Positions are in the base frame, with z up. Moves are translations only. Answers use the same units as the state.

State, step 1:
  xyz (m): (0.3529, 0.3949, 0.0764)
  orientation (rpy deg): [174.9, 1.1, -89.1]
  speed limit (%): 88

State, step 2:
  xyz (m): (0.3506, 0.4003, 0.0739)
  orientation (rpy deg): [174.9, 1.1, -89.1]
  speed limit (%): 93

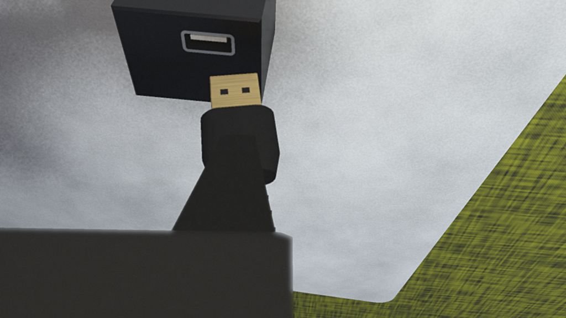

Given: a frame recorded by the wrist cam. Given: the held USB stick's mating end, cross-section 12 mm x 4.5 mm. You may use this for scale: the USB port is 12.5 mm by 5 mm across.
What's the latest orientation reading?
[174.9, 1.1, -89.1]
